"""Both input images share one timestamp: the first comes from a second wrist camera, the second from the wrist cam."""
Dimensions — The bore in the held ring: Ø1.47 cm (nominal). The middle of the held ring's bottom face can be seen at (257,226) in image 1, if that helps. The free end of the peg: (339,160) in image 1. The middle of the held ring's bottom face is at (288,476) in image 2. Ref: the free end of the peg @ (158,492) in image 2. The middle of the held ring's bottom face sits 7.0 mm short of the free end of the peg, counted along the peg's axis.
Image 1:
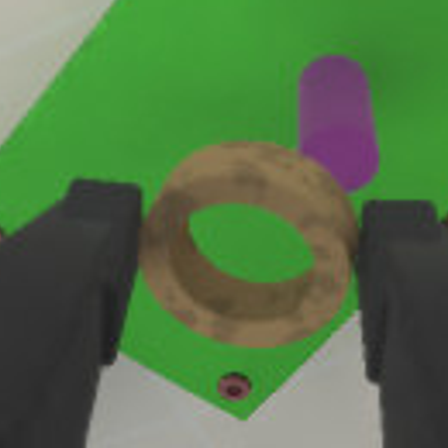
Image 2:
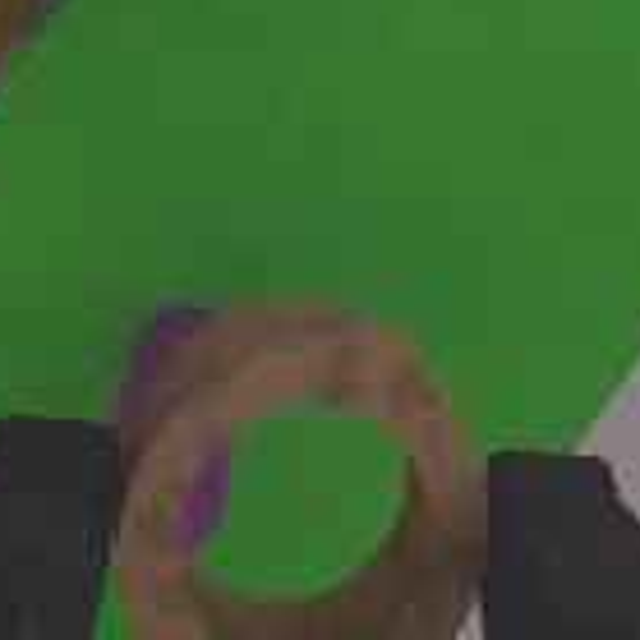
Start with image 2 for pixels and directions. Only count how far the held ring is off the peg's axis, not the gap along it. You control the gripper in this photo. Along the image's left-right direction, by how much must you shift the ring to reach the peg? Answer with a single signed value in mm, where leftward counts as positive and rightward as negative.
+8.0 mm

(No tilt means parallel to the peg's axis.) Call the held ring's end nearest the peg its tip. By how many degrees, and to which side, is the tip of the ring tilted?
10° to the left

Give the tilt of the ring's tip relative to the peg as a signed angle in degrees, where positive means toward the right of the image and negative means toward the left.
-10°

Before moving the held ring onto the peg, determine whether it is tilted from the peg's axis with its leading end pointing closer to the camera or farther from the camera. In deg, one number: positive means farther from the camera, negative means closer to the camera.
2

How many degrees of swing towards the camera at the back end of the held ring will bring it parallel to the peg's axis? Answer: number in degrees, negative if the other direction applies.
-2

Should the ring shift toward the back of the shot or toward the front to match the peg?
Toward the back

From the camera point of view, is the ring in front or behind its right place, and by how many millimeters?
In front, 5.7 mm

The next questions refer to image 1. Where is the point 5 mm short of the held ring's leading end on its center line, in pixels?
(247,251)

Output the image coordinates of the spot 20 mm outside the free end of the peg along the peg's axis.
(348,258)

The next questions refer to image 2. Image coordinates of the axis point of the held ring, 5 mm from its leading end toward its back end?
(300,517)

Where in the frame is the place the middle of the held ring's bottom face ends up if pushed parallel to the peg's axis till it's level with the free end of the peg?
(292,424)

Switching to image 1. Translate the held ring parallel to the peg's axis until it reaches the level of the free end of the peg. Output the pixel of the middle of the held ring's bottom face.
(258,194)

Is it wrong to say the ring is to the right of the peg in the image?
Yes
